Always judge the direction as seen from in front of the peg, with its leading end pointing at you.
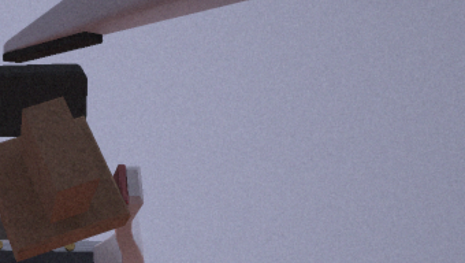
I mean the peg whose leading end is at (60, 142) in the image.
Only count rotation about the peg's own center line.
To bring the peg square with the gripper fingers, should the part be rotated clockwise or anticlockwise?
clockwise
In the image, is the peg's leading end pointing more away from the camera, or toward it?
toward
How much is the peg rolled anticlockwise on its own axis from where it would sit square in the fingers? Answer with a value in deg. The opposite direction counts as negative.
20
